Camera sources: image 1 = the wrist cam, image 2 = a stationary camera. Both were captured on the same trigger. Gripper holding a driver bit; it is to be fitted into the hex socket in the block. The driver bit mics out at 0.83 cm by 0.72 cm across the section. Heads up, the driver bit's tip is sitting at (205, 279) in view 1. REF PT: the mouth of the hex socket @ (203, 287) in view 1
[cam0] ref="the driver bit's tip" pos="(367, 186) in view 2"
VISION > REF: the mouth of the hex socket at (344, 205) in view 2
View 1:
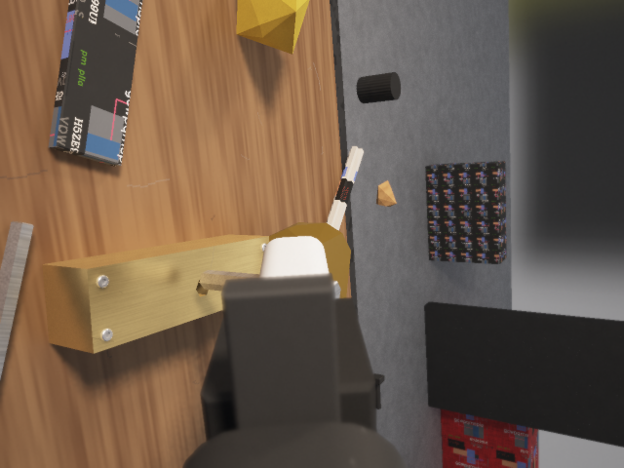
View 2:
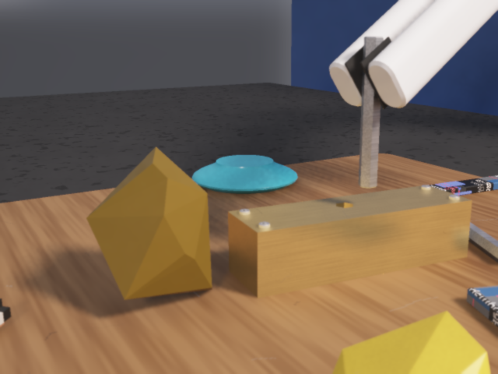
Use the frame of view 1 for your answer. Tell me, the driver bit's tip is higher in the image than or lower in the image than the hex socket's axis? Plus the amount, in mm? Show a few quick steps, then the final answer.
Tip at (205, 279), hex socket at (203, 287)
Gap along the axis ≈ 9.2 mm
Pushed straight in, it lands at (189, 277)
Its miss has a component of 8.3 px up in the image
Scale that way ≈ 2.28 px/mm
Offset = 8.3 / 2.28 = 3.6 mm
=> 3.6 mm higher
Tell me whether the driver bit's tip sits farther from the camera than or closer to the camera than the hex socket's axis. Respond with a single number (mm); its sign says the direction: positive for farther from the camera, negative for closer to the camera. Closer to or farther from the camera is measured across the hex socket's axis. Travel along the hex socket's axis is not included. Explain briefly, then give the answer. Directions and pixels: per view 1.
View 1: tip at (205, 279), hex socket at (203, 287)
View 2: tip at (367, 186), hex socket at (344, 205)
Let g be the gap along the axis, d the offset away from view 1's camera, and s the offset downward in view 1
s ≈ -3.6 mm
In view 1 it looks 0.5 mm out along the axis: 0.73 g + 0.69 d + 0.01 s = 0.5
In view 2 it looks 8.7 mm out along the axis: 0.96 g - 0.09 d + 0.27 s = 8.7
Solving: g = 9.2 mm, d = -9.0 mm
=> -9.0
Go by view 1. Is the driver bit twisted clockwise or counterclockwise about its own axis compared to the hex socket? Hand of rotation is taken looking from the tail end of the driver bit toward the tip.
Counterclockwise
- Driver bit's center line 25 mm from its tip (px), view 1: (251, 283)
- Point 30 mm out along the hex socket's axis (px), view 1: (255, 293)
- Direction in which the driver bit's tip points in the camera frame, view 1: [-0.85, -0.03, 0.53]
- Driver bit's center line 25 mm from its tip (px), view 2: (369, 129)
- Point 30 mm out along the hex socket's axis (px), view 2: (346, 138)
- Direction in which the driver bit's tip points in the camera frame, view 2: [0.01, 0.97, 0.25]
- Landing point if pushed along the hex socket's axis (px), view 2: (366, 206)
